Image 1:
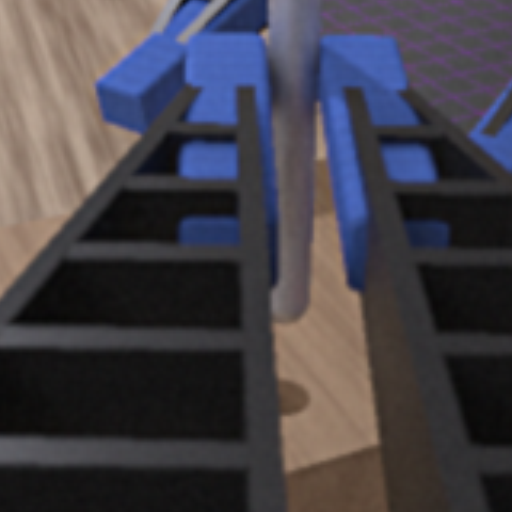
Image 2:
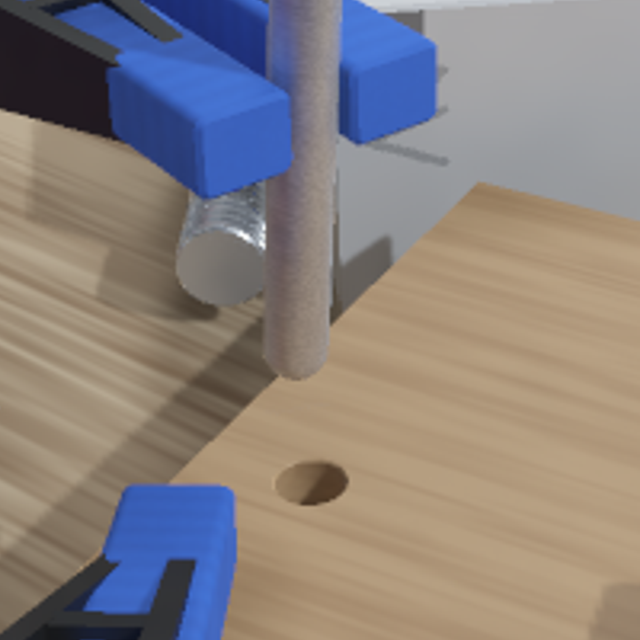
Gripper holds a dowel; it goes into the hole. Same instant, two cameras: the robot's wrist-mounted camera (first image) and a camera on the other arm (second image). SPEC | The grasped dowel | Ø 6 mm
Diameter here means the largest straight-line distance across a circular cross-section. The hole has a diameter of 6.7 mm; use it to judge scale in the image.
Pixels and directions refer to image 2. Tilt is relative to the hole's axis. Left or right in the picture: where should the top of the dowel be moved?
Left
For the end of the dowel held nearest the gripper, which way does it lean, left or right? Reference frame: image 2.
right
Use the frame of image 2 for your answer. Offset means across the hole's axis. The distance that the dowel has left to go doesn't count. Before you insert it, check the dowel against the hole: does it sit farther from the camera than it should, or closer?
Farther
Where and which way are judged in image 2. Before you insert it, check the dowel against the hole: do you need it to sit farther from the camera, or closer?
Closer
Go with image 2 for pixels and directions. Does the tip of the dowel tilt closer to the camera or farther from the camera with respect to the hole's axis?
farther
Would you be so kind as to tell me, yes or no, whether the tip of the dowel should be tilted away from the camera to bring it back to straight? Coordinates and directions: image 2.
No
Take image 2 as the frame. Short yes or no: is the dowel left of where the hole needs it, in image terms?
Yes
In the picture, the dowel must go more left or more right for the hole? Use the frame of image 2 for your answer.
More right
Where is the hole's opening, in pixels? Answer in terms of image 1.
x=281, y=396
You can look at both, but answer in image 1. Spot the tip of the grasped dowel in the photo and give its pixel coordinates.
x=284, y=321
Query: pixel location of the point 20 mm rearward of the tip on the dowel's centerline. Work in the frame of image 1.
x=289, y=155
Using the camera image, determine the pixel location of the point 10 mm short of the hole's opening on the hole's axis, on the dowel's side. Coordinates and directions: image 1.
x=283, y=322
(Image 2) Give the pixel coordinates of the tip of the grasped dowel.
x=295, y=371
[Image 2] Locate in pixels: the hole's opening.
x=310, y=481
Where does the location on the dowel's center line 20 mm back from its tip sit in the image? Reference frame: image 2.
x=300, y=196
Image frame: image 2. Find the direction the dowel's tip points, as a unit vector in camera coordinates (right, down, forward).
[-0.05, 0.81, 0.58]
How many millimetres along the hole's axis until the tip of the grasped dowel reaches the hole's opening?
11.4 mm
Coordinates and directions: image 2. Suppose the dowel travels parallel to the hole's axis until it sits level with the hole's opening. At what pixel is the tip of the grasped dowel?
x=300, y=471
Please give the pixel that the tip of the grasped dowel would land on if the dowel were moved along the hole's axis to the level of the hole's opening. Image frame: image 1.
x=281, y=406
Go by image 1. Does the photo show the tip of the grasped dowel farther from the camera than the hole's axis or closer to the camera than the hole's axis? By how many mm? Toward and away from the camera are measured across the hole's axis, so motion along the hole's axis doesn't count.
1.9 mm closer
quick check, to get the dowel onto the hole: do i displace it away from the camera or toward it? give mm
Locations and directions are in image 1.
away from the camera, 1.9 mm
